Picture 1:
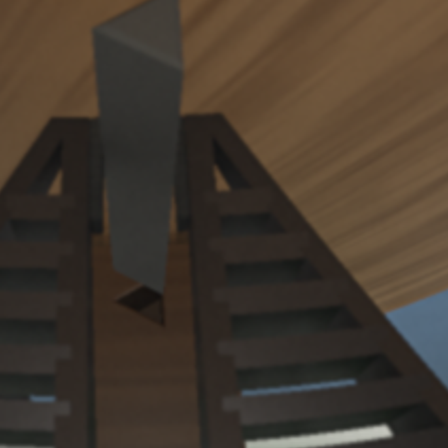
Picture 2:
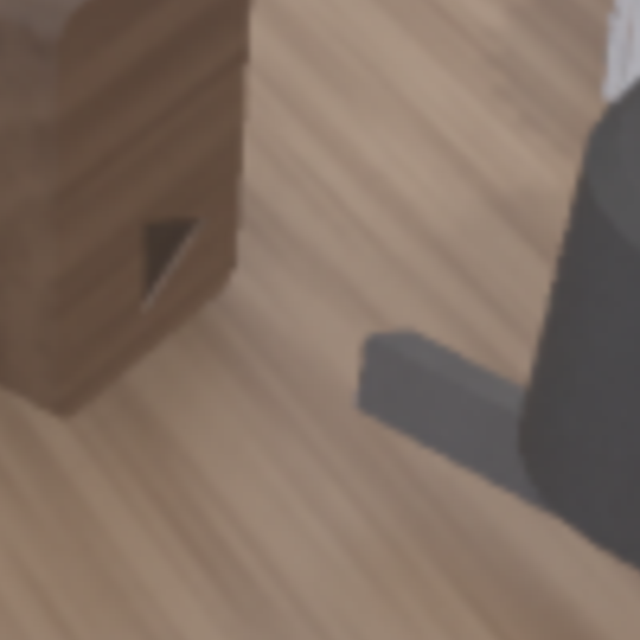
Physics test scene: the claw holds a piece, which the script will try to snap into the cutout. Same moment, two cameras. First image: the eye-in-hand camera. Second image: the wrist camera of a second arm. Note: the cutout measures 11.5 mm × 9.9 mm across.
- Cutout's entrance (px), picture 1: [146, 299]
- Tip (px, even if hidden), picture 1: [145, 269]
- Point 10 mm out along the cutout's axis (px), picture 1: [146, 289]
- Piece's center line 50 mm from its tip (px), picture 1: [147, 172]
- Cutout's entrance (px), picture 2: [165, 252]
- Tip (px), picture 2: [373, 355]
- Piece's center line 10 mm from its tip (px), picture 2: [456, 399]
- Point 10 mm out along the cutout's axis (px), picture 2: [242, 289]
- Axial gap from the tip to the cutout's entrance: 26.5 mm
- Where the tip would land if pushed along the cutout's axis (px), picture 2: [165, 254]
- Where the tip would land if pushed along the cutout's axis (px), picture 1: [146, 298]
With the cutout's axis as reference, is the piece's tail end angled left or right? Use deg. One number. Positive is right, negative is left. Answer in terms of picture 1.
1
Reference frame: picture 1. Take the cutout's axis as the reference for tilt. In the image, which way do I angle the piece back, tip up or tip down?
Tip up
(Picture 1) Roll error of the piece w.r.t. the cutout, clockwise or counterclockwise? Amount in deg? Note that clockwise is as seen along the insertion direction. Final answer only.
0°
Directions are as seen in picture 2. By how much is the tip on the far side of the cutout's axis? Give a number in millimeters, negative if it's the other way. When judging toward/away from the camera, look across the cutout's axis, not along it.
0.2
